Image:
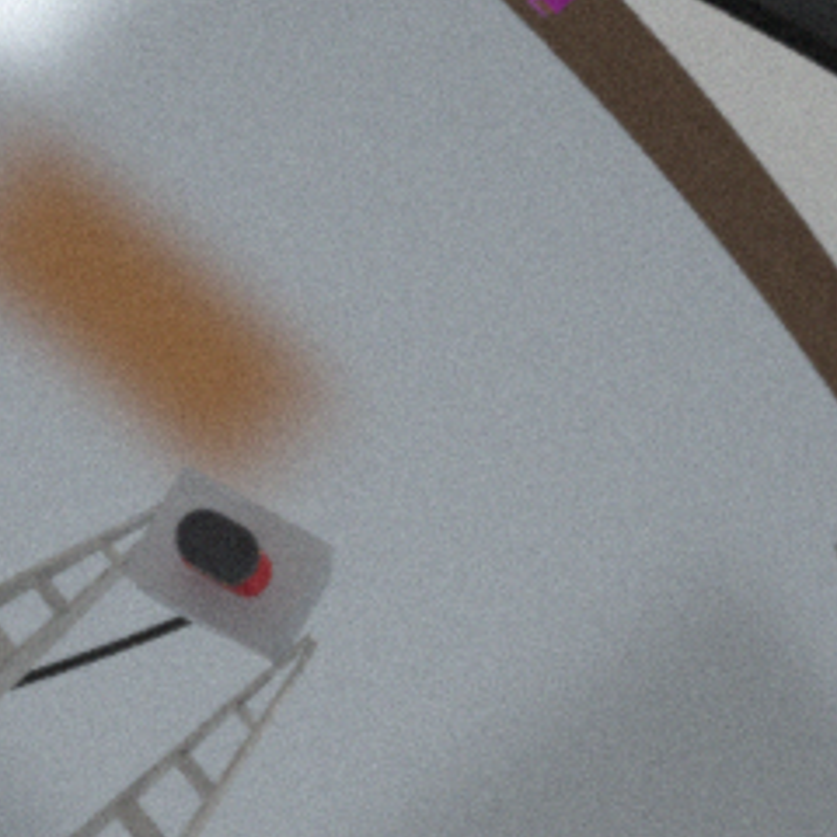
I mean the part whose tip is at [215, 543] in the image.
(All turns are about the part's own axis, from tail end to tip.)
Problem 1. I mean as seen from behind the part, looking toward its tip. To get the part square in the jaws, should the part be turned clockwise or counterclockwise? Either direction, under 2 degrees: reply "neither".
counterclockwise
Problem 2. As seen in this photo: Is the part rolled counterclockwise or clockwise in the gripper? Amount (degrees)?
20 degrees counterclockwise
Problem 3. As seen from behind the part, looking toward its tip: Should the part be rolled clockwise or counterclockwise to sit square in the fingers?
counterclockwise
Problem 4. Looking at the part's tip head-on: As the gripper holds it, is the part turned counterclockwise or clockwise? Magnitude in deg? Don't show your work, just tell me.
20 degrees counterclockwise
